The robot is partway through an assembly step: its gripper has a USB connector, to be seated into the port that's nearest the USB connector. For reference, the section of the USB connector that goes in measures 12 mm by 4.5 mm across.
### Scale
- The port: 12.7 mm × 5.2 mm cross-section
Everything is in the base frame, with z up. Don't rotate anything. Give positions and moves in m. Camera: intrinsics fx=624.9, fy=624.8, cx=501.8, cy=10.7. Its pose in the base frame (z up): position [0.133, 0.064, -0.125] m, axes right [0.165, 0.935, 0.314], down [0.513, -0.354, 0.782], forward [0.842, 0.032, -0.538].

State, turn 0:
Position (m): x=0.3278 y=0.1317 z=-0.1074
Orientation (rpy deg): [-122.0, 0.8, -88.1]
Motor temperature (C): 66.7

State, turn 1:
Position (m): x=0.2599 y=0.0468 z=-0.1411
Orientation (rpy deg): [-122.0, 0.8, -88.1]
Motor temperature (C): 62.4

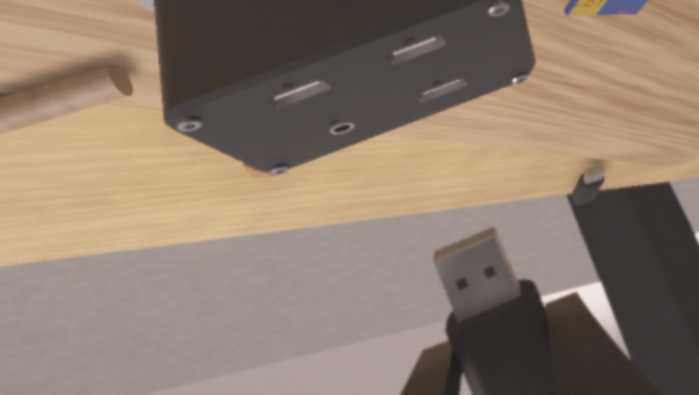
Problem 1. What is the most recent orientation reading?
[-122.0, 0.8, -88.1]
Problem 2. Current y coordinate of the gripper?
0.0468 m
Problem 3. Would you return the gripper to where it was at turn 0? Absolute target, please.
x=0.3278 y=0.1317 z=-0.1074
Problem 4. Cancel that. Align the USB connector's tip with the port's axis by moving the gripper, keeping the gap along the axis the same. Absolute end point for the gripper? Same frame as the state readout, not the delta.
x=0.2640 y=0.0483 z=-0.1414
